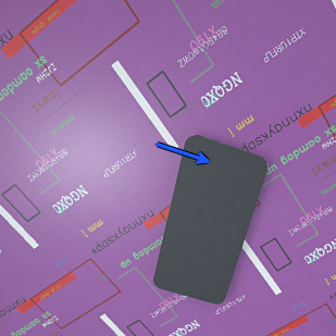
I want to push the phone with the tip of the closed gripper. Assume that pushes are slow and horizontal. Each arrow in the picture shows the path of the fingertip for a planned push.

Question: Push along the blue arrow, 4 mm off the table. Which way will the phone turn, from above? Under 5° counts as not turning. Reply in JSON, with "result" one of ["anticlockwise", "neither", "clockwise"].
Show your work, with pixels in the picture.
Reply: The push goes from (158, 144) to (207, 160).
In the picture, it goes mostly right.
The center of mass is at (207, 226).
The push's line passes above the center of mass.
Pushing right, above the center of mass, turns it clockwise.
Answer: {"result": "clockwise"}
